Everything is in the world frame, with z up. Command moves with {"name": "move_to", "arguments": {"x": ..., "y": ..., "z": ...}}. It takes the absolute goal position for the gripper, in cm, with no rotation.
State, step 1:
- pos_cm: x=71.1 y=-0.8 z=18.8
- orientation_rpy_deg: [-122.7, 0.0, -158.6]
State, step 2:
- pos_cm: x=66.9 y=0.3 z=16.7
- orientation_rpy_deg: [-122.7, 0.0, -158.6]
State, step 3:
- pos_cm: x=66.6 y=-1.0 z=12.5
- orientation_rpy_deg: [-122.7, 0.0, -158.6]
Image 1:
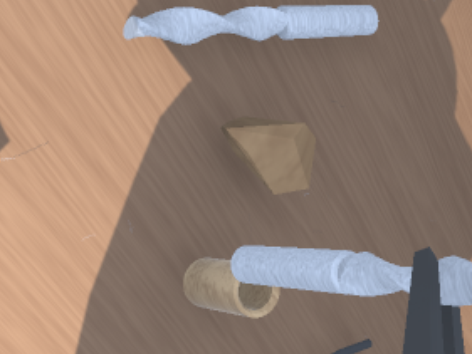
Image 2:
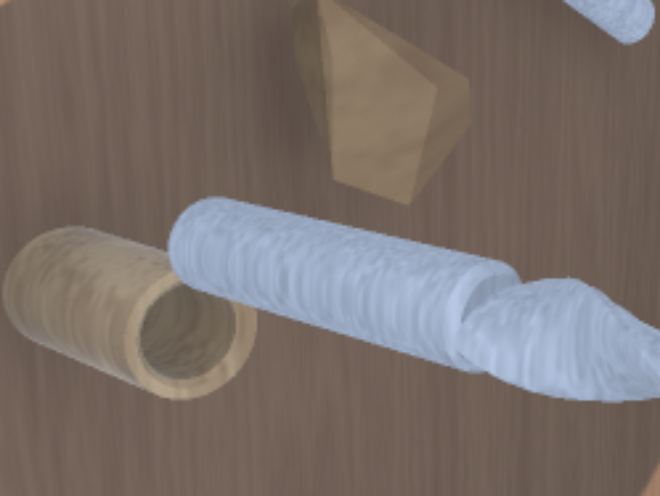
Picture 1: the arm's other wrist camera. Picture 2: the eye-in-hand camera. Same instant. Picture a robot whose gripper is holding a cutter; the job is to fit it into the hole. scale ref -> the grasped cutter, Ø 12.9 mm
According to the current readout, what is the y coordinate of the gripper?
-1.0 cm
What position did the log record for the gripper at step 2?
x=66.9 y=0.3 z=16.7
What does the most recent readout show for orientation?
[-122.7, 0.0, -158.6]
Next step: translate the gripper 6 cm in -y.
{"name": "move_to", "arguments": {"x": 66.6, "y": -7.0, "z": 12.5}}
